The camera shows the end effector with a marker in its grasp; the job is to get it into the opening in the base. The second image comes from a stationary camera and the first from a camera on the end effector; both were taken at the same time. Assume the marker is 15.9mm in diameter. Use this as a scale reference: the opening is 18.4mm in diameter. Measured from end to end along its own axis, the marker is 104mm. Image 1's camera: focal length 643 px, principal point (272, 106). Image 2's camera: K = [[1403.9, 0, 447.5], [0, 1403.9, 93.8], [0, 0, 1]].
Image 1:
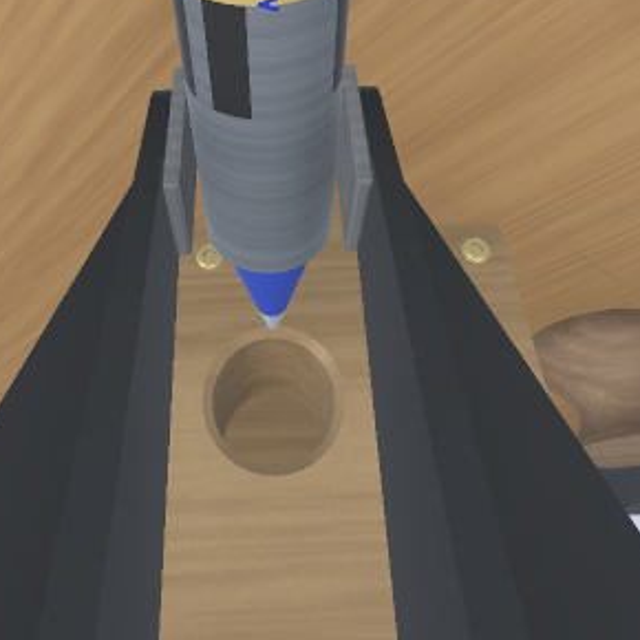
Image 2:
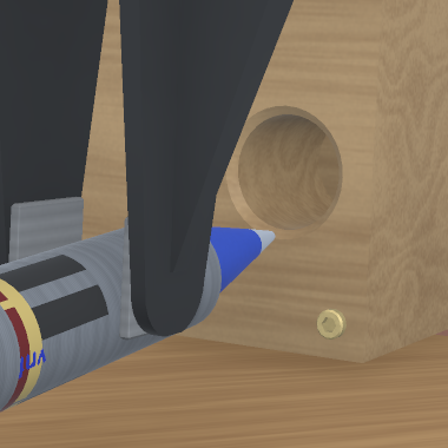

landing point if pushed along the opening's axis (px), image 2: (279, 234)
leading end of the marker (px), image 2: (270, 235)
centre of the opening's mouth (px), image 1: (273, 395)
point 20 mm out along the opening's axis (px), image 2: (214, 180)
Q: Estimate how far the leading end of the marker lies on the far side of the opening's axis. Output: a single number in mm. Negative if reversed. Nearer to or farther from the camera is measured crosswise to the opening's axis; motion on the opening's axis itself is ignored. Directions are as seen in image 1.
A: 10
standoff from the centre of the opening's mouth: 3 mm
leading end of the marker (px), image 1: (272, 324)
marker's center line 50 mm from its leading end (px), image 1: (264, 85)
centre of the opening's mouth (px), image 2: (283, 172)
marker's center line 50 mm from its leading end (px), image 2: (70, 310)
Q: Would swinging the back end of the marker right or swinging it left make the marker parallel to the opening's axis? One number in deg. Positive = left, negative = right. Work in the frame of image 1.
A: -1
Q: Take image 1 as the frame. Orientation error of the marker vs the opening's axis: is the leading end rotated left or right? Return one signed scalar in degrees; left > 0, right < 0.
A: -1
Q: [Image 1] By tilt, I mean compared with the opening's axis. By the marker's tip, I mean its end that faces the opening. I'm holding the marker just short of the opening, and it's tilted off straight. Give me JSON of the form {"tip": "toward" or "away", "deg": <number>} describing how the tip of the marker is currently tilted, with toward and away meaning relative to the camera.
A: {"tip": "toward", "deg": 5}
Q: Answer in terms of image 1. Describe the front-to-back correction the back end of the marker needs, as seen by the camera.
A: Leaning toward the camera
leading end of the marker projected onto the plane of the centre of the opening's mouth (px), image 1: (272, 331)
